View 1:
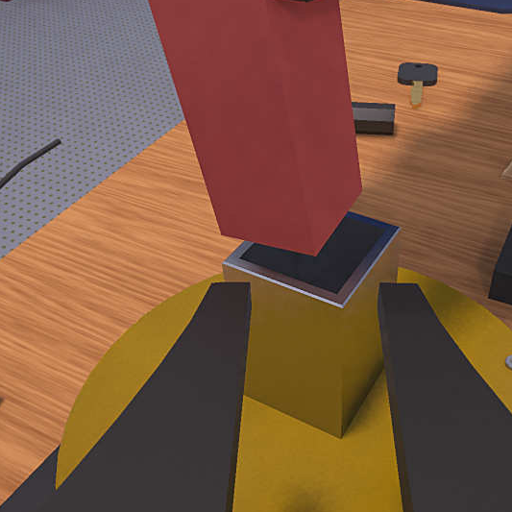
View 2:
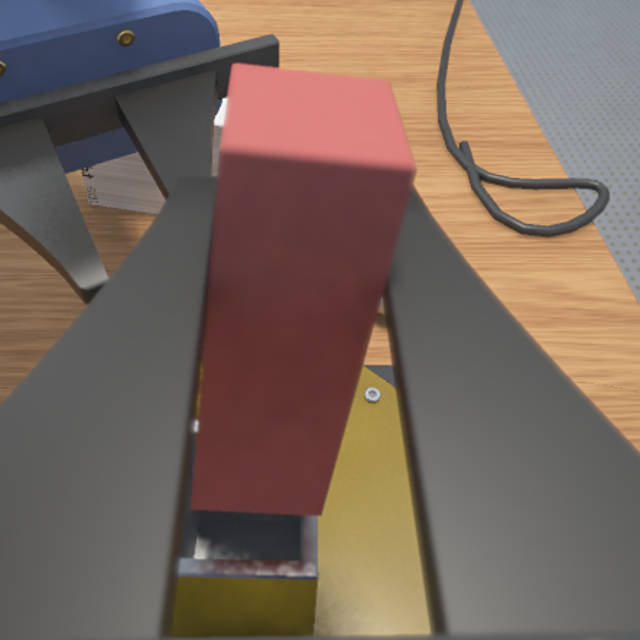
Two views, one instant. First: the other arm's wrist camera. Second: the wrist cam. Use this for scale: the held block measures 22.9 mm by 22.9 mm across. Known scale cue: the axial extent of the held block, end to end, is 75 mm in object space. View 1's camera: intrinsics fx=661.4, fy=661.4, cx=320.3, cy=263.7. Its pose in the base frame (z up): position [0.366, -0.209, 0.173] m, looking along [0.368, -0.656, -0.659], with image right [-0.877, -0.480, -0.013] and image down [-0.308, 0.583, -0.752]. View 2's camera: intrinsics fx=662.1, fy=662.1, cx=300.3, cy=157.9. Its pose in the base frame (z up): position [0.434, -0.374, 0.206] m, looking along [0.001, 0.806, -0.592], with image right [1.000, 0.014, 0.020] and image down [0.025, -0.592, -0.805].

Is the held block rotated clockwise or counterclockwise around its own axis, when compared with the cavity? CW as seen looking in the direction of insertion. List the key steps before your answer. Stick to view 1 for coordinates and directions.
Across its bottom, its midline runs from [251, 206] to [338, 223]
Matched to the cavity, that would run from [252, 205] to [337, 224]
So it's rolled about 2° counterclockwise
So: Counterclockwise
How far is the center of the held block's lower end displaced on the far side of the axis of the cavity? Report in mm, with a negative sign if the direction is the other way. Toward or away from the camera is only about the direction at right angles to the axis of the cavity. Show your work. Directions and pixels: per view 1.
View 1: bottom at [293, 214], cavity at [314, 243]
View 2: bottom at [258, 454], cavity at [240, 491]
Let g be the gap along the axis, d the offset away from view 1's camera, and s the offset to the right in view 1
s ≈ -4.4 mm
In view 1 it looks 6.5 mm out along the axis: 0.77 g + 0.64 d + 0.01 s = 6.5
In view 2 it looks 5.9 mm out along the axis: 0.46 g - 0.82 d - 0.34 s = 5.9
Solving: g = 8.8 mm, d = -0.4 mm
So: -0.4
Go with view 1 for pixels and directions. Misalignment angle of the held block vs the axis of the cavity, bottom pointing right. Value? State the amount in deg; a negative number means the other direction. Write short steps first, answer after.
Bottom at [293, 214]
30 mm back along its center line: [266, 88]
If it were straight, that would be at [287, 86]
The difference has a component of 20.8 px left
At about 5.33 px/mm, that's 20.8 / 5.33 = 3.9 mm
Its back end leans asin(3.9 / 30) = 7° that way, so its bottom points right
So: +7
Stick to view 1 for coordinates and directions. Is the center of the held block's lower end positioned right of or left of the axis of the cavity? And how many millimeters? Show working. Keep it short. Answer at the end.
Bottom at [293, 214], cavity at [314, 243]
Gap along the axis ≈ 8.8 mm
Pushed straight in, it lands at [295, 245]
Its miss has a component of 19.2 px left
Scale that way ≈ 4.41 px/mm
Offset = 19.2 / 4.41 = 4.4 mm
So: Left, 4.4 mm
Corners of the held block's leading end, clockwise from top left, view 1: [275, 178], [359, 193], [315, 256], [224, 236]
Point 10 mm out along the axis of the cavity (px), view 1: [313, 208]
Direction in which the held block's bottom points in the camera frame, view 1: [0.14, 0.74, 0.65]
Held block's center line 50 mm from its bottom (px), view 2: [291, 254]
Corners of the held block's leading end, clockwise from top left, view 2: [205, 401], [313, 408], [318, 514], [193, 508]
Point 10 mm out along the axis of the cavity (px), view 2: [238, 463]
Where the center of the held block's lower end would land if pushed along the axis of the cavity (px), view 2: [259, 478]
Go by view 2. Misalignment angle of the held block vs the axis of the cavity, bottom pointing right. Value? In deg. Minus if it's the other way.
-7
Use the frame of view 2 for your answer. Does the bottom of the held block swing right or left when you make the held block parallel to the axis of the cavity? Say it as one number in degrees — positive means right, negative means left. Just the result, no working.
+7
